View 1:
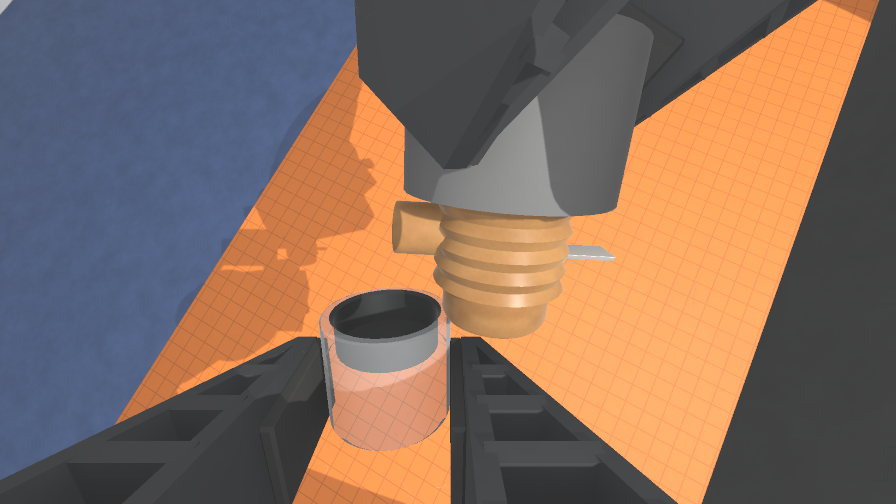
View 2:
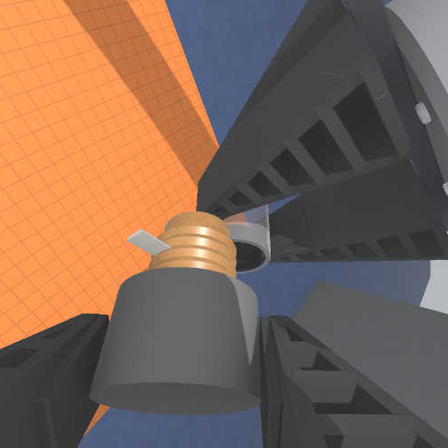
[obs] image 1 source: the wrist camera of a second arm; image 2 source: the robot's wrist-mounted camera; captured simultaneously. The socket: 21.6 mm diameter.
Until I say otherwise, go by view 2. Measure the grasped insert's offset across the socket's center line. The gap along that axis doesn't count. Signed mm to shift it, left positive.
-13 mm
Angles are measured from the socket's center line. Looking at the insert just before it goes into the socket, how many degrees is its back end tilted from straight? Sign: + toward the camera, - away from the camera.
+4°
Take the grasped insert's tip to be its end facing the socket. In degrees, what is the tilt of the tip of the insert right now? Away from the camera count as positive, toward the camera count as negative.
+4°
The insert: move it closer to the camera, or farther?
Farther
